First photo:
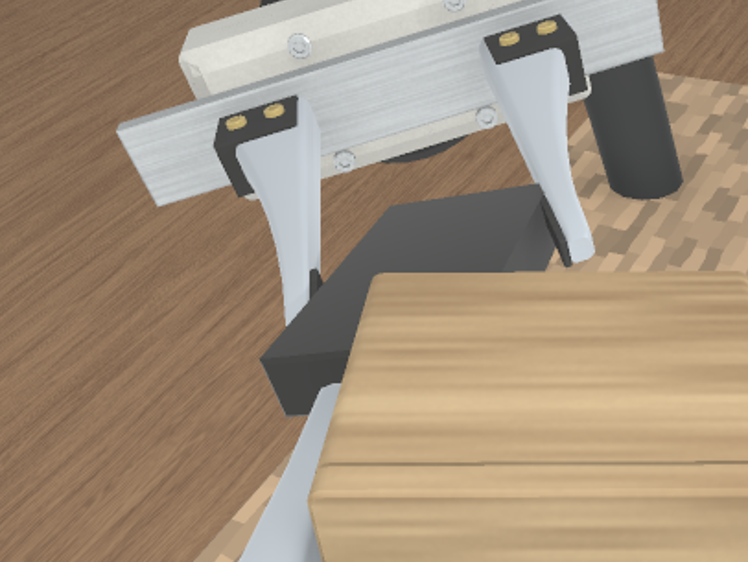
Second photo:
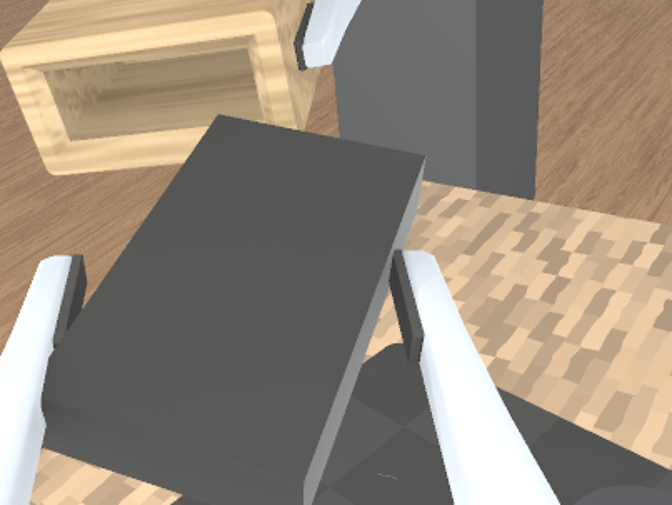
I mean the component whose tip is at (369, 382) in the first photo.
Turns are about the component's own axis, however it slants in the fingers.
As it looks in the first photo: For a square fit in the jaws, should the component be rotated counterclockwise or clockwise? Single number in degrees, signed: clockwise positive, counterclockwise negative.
-1.4
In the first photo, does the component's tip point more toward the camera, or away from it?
toward
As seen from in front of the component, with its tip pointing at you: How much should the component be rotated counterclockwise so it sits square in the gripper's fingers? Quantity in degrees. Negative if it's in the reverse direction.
1.4
